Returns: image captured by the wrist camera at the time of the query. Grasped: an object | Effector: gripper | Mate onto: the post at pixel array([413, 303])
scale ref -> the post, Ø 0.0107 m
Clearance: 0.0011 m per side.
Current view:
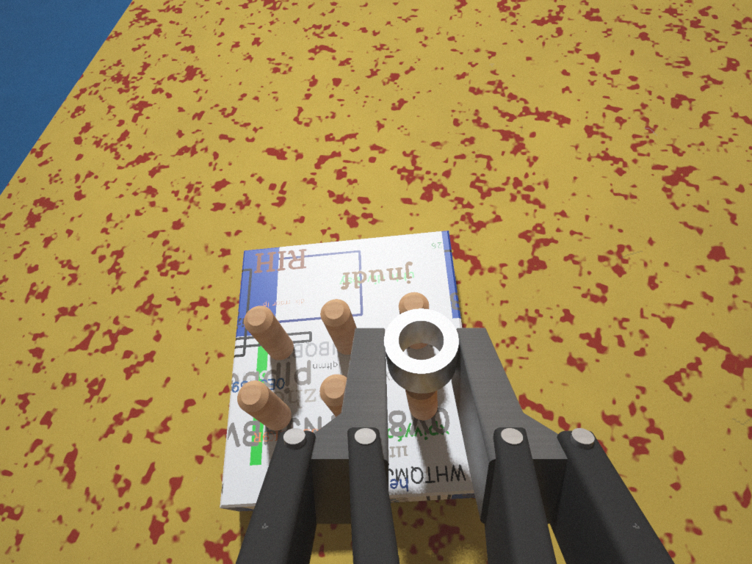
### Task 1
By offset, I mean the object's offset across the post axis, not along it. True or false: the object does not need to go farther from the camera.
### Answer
False
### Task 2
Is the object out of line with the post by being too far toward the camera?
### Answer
Yes
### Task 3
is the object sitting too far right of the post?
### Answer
yes
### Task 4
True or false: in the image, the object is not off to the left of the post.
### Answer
True
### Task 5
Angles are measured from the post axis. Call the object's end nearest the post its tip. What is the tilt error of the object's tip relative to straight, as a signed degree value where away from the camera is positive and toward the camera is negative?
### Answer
-9°
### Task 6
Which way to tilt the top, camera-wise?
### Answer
Toward the camera.
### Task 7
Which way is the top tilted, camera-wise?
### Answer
Away from the camera.
